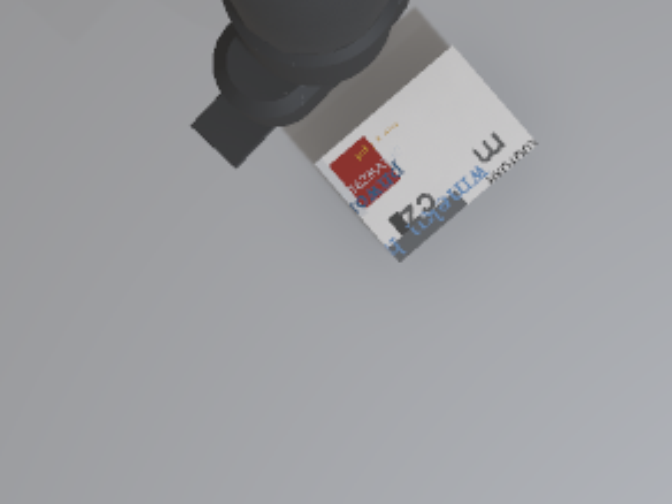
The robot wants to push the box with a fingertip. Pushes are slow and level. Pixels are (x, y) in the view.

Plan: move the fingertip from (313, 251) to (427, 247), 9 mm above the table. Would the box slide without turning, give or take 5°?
No
